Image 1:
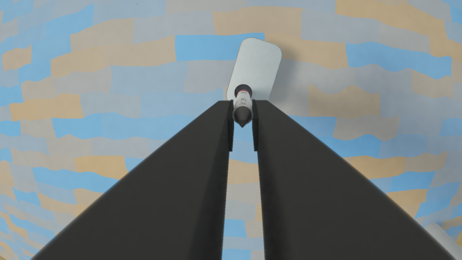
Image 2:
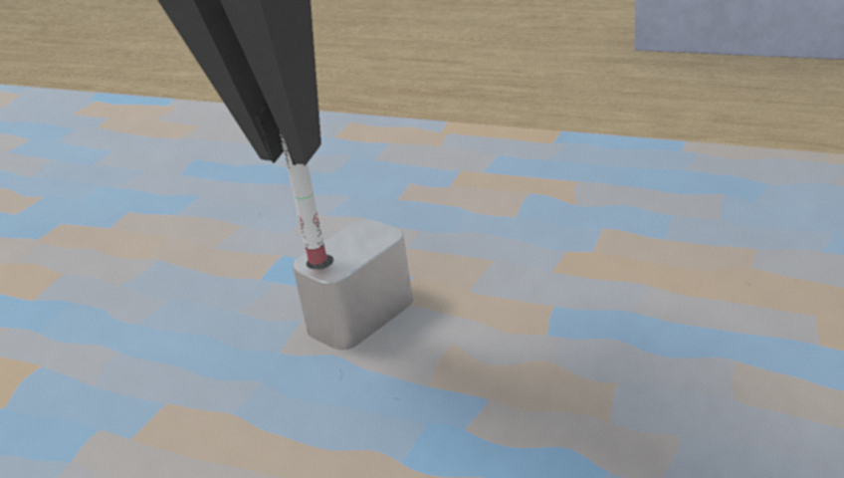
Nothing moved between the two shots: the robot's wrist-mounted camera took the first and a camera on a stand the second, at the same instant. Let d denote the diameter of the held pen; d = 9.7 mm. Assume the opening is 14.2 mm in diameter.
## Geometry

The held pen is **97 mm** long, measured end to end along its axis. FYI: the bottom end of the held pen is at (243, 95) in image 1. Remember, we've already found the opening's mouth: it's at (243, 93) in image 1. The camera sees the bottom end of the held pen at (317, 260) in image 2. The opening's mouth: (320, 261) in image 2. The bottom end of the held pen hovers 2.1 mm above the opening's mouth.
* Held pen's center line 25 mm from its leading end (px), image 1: (243, 99)
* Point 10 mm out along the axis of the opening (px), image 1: (243, 94)
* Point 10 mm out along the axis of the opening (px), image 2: (316, 244)
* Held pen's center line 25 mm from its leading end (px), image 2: (308, 217)
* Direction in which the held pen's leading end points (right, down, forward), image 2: [0.12, 0.85, 0.52]
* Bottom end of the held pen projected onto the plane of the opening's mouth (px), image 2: (318, 263)
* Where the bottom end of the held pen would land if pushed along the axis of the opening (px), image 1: (243, 95)

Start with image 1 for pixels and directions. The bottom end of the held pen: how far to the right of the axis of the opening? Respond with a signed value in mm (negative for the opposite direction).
0

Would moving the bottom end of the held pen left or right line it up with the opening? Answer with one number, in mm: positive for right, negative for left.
0

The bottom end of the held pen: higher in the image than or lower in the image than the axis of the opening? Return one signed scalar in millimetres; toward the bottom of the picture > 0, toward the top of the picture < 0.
2

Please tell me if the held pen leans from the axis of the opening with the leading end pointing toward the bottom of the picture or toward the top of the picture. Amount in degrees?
0 deg

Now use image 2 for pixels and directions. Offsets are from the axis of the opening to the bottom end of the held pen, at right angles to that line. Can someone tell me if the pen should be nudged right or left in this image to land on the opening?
It should be nudged right.

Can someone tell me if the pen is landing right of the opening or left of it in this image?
It's landing left of it.
